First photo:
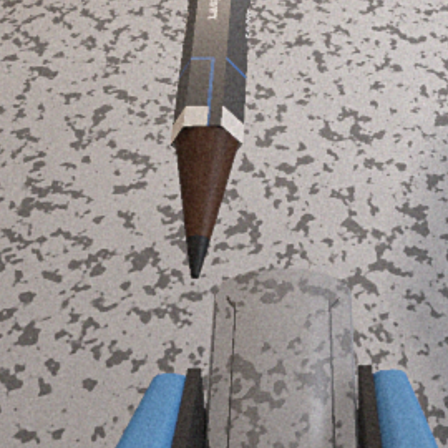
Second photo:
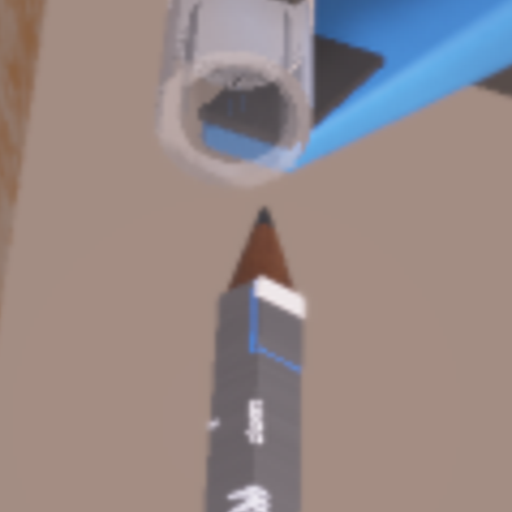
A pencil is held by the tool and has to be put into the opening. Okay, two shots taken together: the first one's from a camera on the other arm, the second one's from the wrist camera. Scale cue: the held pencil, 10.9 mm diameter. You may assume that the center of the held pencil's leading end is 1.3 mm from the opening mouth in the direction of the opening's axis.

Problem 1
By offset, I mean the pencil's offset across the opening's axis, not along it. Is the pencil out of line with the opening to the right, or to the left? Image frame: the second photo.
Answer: right
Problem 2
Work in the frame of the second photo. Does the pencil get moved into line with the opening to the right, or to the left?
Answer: left
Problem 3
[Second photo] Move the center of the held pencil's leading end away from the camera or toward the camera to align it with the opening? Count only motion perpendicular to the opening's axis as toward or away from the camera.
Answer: toward
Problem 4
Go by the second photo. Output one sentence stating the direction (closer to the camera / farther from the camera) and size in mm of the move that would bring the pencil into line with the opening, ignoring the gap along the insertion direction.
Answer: Move it 11.4 mm closer to the camera.
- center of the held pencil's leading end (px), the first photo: (194, 277)
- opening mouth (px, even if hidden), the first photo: (283, 297)
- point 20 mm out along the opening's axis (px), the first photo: (284, 173)
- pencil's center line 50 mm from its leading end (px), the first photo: (218, 11)
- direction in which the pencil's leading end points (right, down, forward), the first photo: [0.02, 0.81, -0.58]
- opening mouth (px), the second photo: (233, 121)
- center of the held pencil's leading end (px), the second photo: (264, 210)
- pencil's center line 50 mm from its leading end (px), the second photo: (253, 483)
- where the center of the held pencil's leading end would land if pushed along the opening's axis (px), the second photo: (264, 204)
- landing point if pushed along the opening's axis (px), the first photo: (193, 286)
